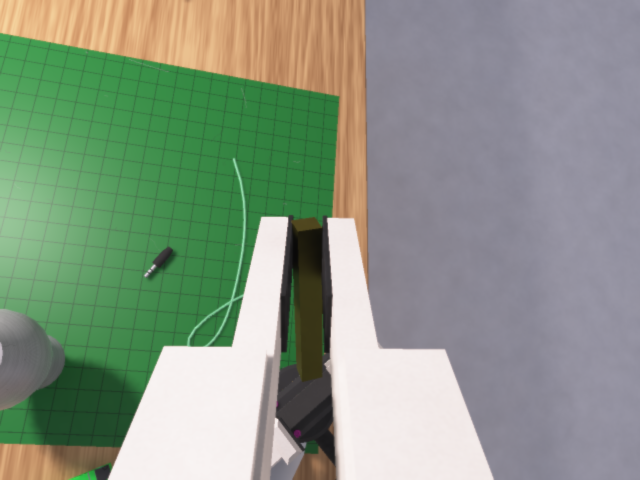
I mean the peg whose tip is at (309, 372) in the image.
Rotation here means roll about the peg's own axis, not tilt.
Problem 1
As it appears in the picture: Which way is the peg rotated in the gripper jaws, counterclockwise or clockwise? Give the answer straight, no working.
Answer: counterclockwise

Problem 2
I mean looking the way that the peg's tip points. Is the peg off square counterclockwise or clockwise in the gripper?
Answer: counterclockwise

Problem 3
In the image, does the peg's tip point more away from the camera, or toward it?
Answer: away

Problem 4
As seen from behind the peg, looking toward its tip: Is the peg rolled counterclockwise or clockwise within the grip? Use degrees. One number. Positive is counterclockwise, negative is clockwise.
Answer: +17
